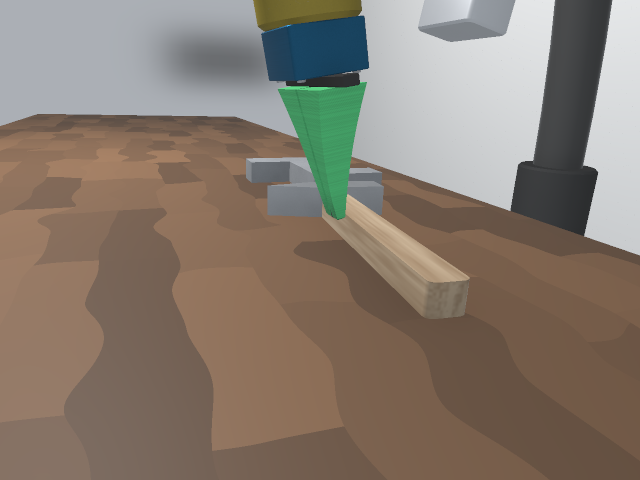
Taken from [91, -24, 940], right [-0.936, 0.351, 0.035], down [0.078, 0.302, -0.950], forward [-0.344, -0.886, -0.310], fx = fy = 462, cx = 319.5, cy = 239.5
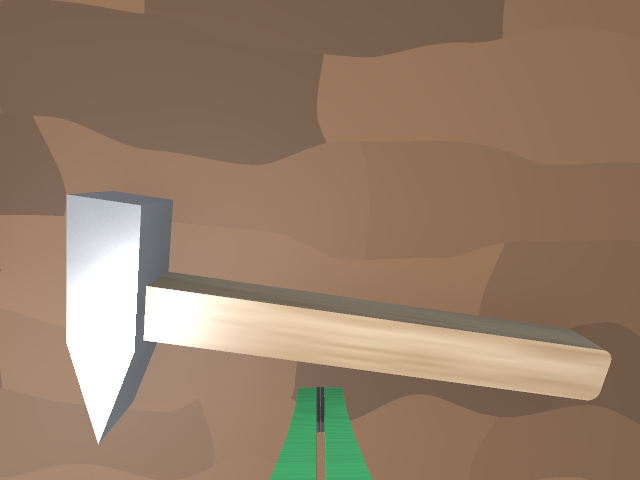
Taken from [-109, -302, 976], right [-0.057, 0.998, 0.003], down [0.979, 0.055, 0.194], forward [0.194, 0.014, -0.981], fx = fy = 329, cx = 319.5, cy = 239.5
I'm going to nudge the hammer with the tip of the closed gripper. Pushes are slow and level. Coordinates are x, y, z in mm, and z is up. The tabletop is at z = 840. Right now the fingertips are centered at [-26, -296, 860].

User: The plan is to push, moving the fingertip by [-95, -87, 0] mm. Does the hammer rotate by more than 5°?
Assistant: Yes

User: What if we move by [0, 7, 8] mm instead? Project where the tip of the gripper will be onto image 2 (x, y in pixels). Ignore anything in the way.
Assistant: [339, 406]
